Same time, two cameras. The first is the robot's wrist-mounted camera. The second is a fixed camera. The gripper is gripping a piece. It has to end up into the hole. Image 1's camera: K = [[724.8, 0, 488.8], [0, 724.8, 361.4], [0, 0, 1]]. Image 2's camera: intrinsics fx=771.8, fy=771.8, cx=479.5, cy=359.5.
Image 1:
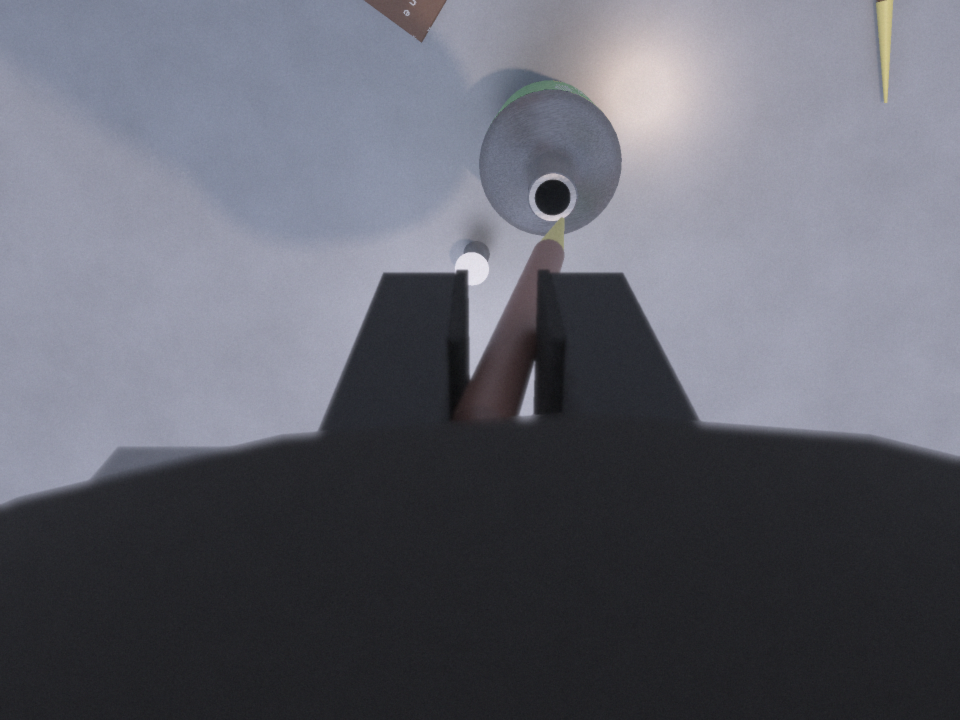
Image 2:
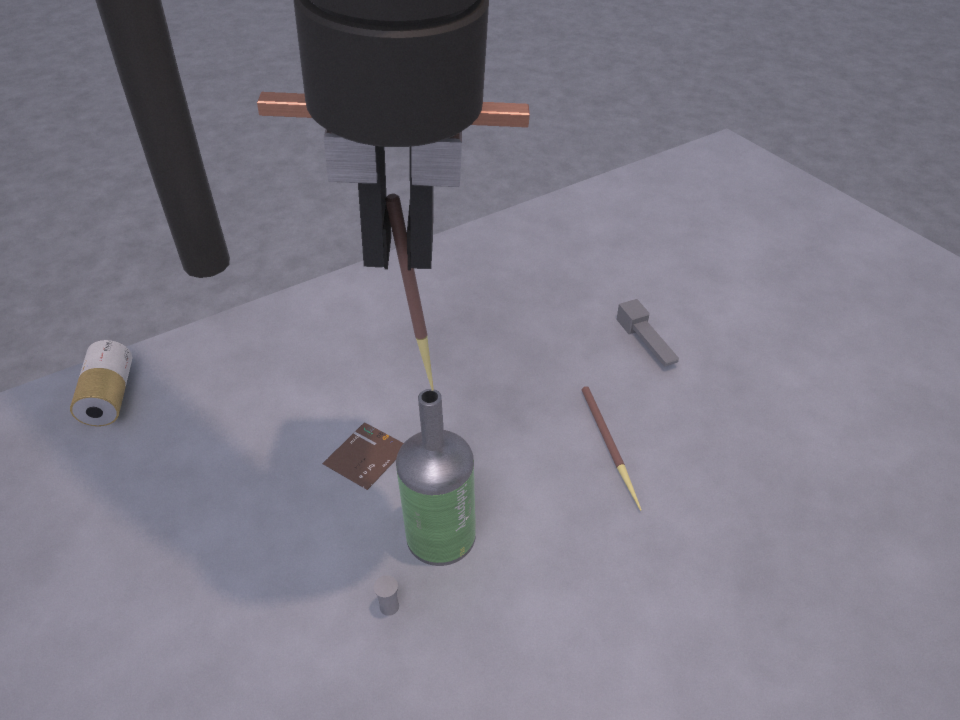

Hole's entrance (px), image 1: (552, 197)
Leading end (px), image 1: (562, 219)
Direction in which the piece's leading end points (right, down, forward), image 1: [0.16, -0.36, 0.92]
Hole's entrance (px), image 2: (429, 396)
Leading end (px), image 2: (432, 389)
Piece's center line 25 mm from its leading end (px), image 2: (425, 354)
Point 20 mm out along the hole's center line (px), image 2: (427, 370)
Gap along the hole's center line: 9 mm
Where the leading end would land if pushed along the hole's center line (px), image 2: (433, 401)
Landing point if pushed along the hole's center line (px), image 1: (561, 211)
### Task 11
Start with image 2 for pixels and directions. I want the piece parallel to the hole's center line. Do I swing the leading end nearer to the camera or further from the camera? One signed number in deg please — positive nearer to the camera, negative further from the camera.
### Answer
-2
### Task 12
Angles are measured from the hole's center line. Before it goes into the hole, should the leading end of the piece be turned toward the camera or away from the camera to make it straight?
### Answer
away
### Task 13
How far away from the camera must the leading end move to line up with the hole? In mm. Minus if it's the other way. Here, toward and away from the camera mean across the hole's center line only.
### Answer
4
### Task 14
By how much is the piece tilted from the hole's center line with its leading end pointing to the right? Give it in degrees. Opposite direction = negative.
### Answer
5
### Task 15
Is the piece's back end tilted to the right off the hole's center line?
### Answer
No
